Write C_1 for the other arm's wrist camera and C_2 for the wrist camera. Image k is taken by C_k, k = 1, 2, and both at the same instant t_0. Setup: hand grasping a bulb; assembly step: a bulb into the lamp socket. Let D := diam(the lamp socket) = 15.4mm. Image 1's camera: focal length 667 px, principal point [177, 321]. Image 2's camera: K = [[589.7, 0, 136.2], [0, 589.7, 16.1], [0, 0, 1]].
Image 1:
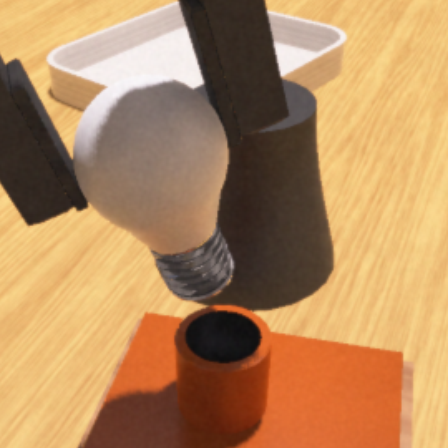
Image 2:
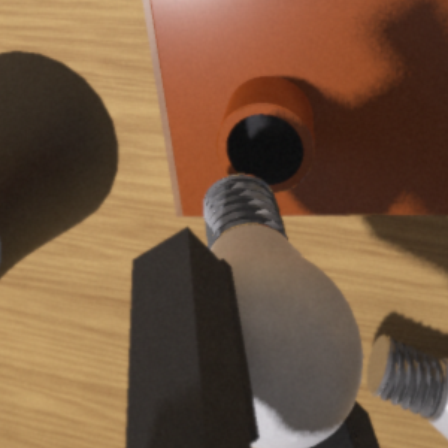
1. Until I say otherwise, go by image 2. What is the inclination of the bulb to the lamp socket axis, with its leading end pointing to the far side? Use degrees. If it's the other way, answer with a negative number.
-9
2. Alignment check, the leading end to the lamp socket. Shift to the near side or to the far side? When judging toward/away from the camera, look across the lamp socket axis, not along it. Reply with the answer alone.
near side
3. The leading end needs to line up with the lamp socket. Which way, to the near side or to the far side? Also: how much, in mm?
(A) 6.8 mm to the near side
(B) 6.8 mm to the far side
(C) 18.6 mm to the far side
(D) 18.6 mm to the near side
A
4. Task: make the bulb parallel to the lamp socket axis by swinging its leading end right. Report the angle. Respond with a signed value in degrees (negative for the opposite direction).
15
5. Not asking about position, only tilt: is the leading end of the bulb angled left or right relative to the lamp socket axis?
left
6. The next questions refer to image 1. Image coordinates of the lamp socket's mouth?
[223, 335]
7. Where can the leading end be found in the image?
[200, 276]
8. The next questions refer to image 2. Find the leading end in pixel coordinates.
[239, 202]
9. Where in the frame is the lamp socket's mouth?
[264, 149]
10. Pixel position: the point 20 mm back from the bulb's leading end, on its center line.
[256, 286]
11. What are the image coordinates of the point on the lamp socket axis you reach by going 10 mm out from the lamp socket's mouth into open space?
[261, 171]
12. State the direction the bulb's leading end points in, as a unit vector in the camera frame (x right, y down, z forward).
[0.02, -0.38, 0.92]
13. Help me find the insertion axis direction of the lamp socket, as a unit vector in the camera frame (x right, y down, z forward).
[0.26, -0.20, 0.94]
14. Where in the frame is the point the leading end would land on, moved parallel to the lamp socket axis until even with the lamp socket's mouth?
[244, 176]
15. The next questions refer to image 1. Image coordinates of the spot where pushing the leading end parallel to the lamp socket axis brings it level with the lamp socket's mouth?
[201, 316]
